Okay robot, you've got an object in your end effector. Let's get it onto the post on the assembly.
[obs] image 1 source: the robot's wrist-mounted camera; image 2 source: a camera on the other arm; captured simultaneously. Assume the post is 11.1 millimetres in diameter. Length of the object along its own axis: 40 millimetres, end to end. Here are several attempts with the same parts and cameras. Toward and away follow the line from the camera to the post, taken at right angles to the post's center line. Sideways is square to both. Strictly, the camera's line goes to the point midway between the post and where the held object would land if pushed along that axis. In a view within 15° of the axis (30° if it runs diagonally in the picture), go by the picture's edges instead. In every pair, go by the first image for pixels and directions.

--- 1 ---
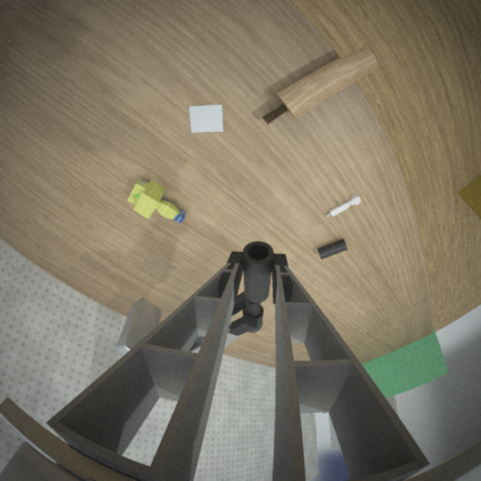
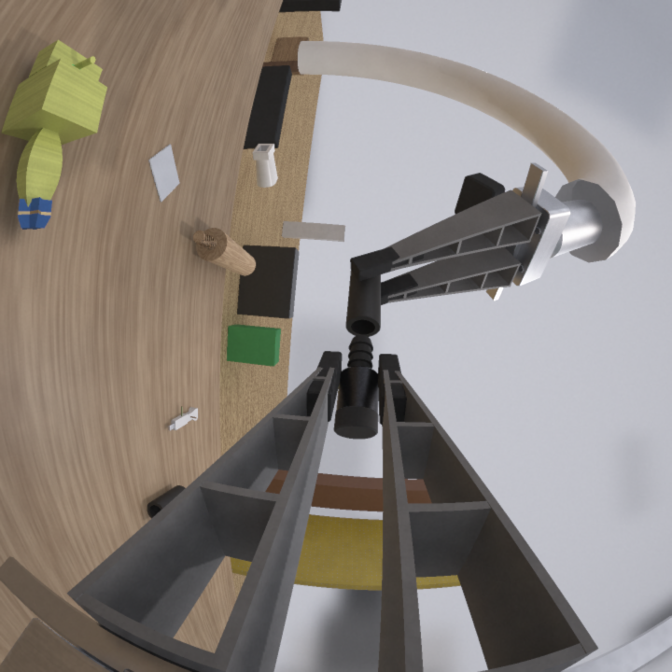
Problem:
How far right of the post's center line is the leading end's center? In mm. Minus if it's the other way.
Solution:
2.3

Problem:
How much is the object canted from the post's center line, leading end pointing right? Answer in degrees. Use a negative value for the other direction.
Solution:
0.0

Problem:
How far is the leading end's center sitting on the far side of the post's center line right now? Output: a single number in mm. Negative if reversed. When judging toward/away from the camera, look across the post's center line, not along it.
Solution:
-0.5
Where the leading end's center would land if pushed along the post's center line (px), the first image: (256, 299)

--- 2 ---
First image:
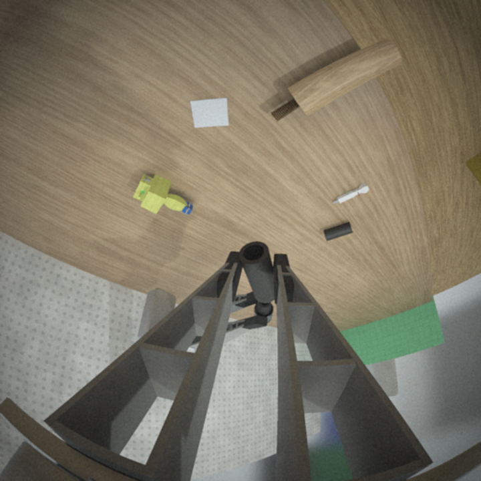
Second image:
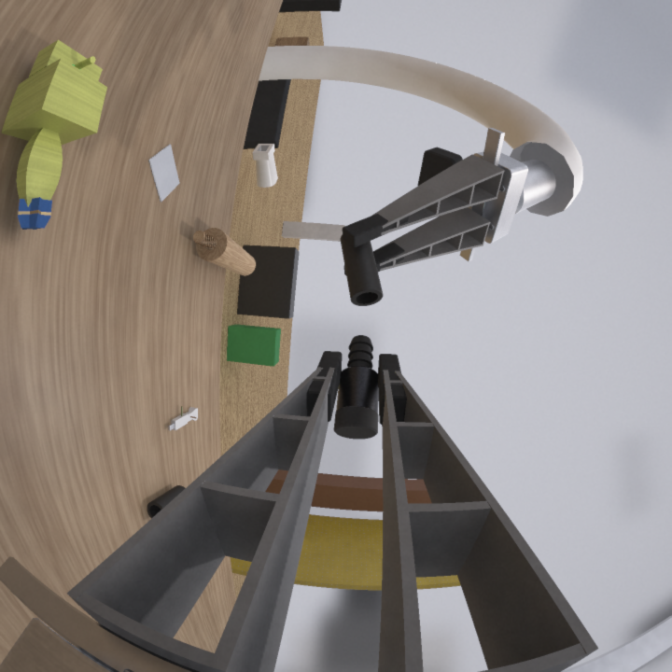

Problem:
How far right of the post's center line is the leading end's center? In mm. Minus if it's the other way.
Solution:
0.7

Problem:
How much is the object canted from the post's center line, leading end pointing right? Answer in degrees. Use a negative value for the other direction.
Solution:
13.2

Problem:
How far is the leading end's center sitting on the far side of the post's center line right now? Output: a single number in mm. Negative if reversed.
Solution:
-1.6
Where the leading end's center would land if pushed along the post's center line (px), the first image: (265, 304)

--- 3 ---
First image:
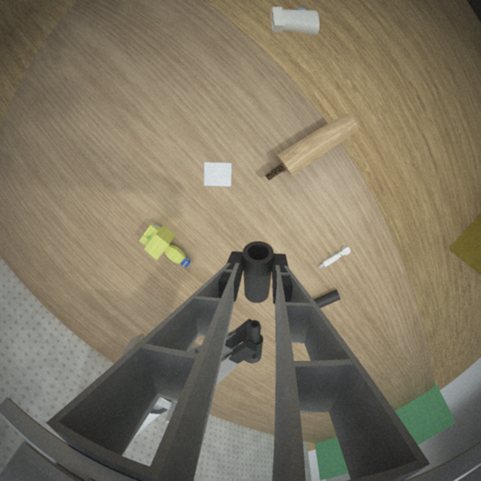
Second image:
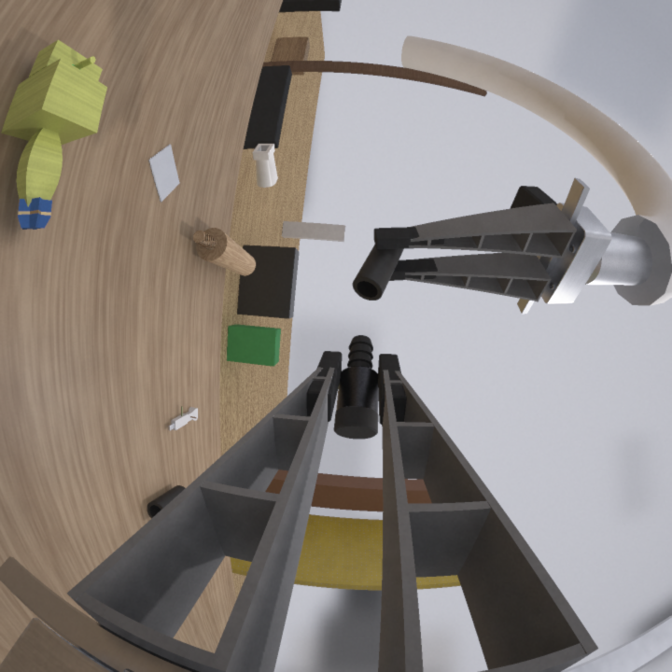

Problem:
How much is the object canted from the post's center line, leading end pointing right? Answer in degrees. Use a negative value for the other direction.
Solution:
0.8

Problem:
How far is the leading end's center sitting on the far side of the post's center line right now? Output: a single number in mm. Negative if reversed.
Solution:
-1.5
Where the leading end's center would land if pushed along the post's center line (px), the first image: (254, 325)

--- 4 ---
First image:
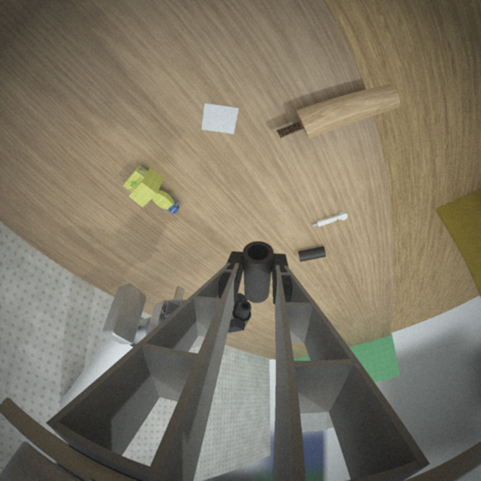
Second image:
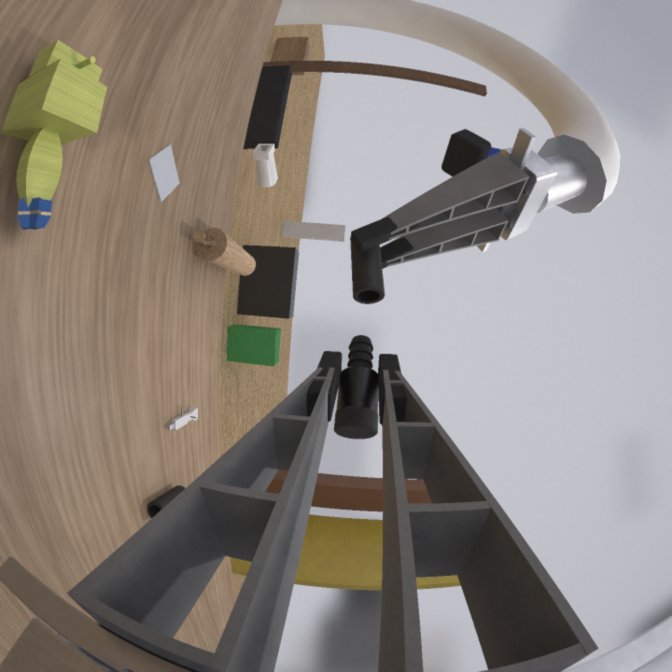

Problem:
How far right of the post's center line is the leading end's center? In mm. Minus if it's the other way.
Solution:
3.4

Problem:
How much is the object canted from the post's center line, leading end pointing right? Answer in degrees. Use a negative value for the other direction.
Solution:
12.5

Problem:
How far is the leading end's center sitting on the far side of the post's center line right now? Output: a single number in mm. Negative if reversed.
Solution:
-1.6
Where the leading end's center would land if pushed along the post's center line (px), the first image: (248, 309)
